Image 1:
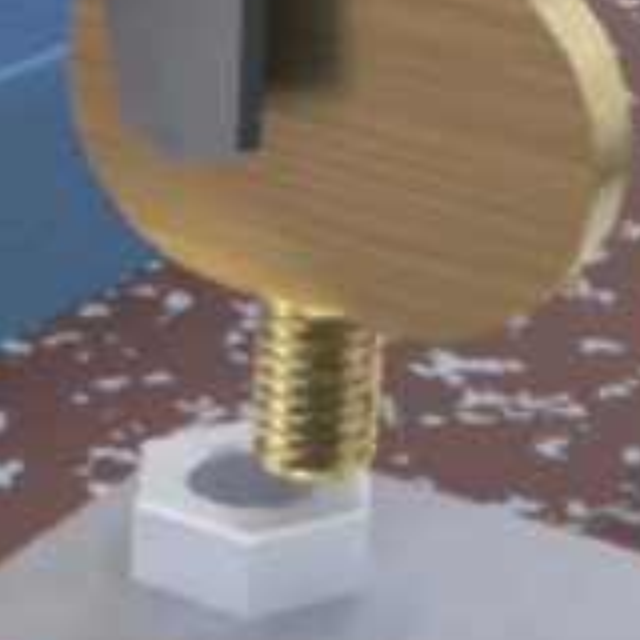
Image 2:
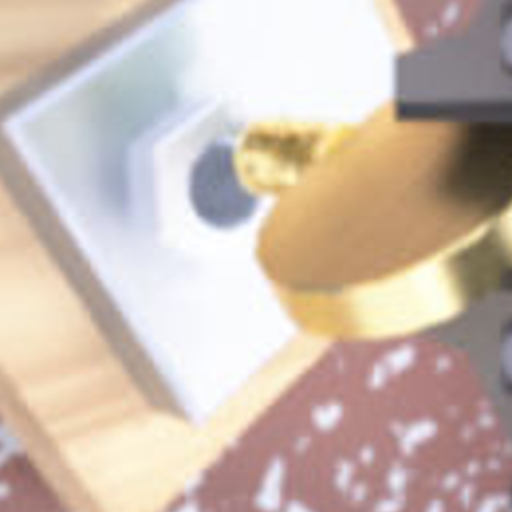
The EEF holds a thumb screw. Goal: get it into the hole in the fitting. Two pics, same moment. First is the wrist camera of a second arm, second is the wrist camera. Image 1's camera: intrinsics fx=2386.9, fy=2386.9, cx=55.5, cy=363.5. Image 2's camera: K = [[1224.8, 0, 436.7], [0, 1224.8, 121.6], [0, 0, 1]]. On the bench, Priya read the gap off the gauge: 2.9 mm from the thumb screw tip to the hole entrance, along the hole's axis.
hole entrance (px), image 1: (252, 474)
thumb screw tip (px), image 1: (312, 452)
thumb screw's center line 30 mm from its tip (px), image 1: (333, 103)
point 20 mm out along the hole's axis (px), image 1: (261, 245)
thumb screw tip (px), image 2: (266, 155)
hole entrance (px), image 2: (228, 185)
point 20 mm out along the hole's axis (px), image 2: (330, 195)
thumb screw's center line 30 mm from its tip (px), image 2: (446, 174)
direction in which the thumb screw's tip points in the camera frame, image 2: [-0.72, -0.05, 0.69]
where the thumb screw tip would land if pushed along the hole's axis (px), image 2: (252, 154)
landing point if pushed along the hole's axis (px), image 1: (310, 485)

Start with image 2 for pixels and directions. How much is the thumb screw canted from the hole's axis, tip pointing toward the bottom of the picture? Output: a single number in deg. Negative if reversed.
-1

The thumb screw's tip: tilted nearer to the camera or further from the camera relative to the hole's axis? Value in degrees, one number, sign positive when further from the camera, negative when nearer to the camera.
-4

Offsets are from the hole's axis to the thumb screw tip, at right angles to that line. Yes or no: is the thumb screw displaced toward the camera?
No

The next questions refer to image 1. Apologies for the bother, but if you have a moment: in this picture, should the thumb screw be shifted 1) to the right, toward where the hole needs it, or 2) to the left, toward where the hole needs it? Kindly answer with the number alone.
2

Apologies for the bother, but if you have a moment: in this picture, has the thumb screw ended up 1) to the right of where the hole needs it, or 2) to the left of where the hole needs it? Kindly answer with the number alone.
1

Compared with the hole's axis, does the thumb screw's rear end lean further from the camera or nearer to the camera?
nearer

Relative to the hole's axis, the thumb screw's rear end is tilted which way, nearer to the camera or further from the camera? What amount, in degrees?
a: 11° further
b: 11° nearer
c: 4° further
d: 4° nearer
d
